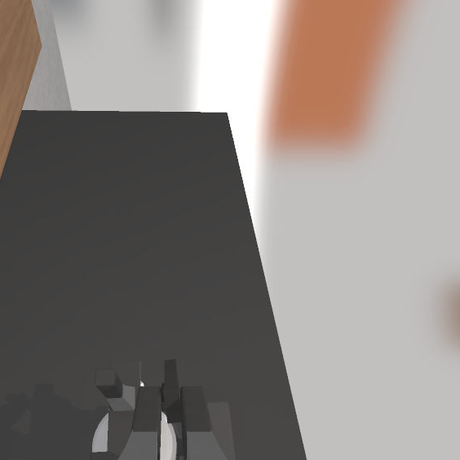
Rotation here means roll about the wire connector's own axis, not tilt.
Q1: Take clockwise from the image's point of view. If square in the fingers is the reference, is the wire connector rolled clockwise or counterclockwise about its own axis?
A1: Counterclockwise
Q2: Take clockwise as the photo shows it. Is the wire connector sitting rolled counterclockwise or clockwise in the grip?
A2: Counterclockwise
